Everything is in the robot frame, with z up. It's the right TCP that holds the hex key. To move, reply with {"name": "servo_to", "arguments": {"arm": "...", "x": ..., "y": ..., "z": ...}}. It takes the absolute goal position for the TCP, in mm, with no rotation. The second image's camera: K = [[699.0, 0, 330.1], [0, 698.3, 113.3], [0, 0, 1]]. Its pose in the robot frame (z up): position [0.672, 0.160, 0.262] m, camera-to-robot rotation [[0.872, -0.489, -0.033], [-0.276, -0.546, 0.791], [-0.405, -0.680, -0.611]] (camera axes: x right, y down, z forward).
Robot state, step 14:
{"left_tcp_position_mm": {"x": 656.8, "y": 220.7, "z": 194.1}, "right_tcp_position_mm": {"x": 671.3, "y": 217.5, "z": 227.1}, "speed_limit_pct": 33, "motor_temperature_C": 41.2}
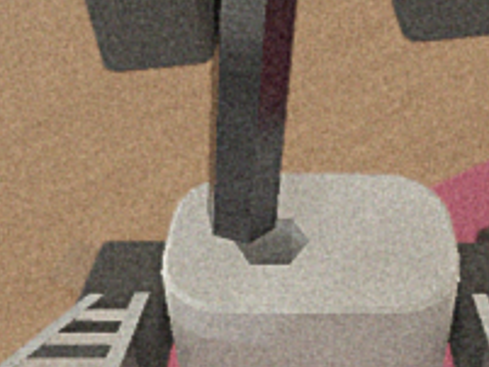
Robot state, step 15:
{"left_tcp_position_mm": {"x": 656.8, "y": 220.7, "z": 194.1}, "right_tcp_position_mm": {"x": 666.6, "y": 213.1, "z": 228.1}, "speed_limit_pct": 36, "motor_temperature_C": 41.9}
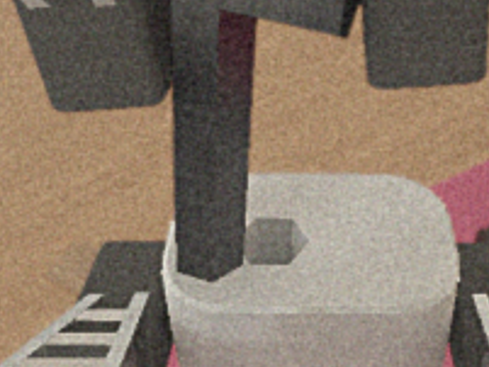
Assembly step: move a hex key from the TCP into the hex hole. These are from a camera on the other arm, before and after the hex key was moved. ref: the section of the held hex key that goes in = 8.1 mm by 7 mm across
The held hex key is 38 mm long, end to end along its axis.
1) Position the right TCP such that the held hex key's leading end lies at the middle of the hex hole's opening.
{"name": "servo_to", "arguments": {"arm": "right", "x": 672.9, "y": 214.3, "z": 224.5}}

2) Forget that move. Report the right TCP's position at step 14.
{"x": 671.3, "y": 217.5, "z": 227.1}

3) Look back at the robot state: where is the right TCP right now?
{"x": 666.6, "y": 213.1, "z": 228.1}

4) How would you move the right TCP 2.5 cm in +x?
{"name": "servo_to", "arguments": {"arm": "right", "x": 691.6, "y": 213.1, "z": 228.1}}
